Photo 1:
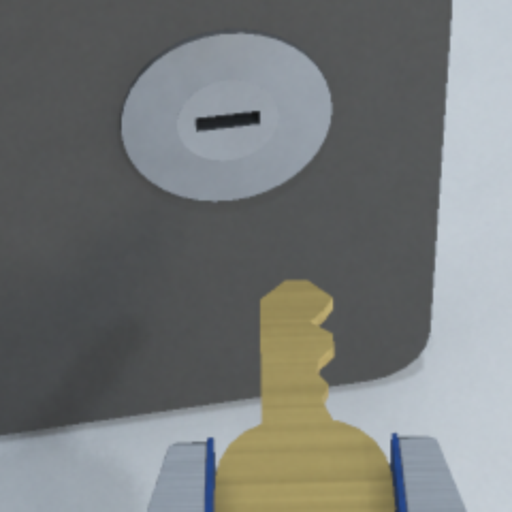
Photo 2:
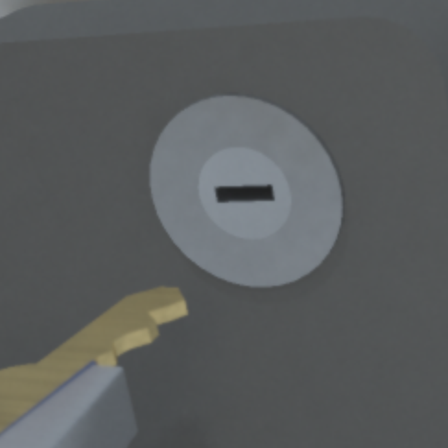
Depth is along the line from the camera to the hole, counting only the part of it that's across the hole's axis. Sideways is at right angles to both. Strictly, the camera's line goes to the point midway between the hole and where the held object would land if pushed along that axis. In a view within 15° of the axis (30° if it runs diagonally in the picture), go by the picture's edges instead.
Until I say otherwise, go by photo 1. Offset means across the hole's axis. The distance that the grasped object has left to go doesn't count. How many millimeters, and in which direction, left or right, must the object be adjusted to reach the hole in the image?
4.1 mm, left
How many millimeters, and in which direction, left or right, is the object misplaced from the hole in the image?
4.1 mm, right
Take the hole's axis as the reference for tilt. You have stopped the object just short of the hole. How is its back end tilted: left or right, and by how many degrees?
Left, 8°
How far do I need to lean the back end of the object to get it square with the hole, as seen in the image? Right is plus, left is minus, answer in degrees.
8°
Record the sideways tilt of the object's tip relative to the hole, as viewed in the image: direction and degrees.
Right, 8°
